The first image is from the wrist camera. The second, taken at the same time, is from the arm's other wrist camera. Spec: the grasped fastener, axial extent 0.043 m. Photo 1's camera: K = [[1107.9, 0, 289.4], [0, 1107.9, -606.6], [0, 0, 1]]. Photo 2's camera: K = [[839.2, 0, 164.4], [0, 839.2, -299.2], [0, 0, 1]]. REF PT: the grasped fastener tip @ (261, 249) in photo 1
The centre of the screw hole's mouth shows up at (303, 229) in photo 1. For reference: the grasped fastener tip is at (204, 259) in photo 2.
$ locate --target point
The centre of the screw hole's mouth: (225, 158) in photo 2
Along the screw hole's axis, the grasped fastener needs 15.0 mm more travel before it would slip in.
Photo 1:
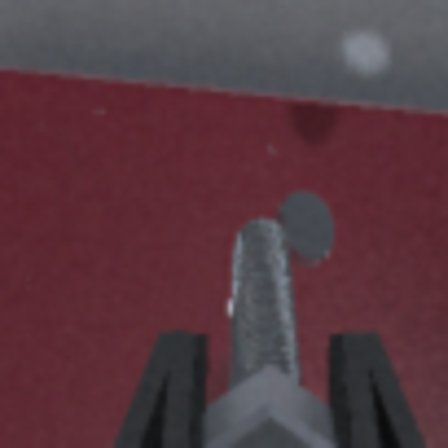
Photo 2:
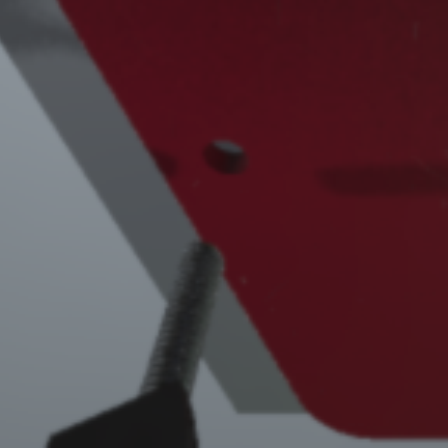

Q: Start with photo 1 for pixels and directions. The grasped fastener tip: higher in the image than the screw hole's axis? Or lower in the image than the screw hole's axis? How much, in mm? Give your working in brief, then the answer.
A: Tip at (261, 249), screw hole at (303, 229)
Gap along the axis ≈ 15.0 mm
Pushed straight in, it lands at (294, 216)
Its miss has a component of 12.0 px up in the image
Scale that way ≈ 10.5 px/mm
Offset = 12.0 / 10.5 = 1.1 mm
Answer: 1.1 mm higher

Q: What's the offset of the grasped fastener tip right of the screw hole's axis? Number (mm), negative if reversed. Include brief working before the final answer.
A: Tip at (261, 249), screw hole at (303, 229)
Gap along the axis ≈ 15.0 mm
Pushed straight in, it lands at (294, 216)
Its miss has a component of 9.1 px left
Scale that way ≈ 8.36 px/mm
Offset = 9.1 / 8.36 = 1.1 mm
Answer: -1.1

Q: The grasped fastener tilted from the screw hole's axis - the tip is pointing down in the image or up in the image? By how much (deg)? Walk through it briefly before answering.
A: Tip at (261, 249)
30 mm back along its center line: (265, 403)
If it were straight, that would be at (164, 346)
The difference has a component of 53.9 px down in the image
At about 15.96 px/mm, that's 53.9 / 15.96 = 3.4 mm
Its tail end leans asin(3.4 / 30) = 7° that way, so its tip points up in the image
Answer: 7 degrees up
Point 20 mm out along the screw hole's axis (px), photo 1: (258, 277)
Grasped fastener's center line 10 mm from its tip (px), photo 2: (187, 317)
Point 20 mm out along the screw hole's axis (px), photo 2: (200, 289)
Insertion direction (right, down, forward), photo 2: [0.23, -0.39, 0.89]
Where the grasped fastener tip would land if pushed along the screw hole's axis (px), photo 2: (222, 164)
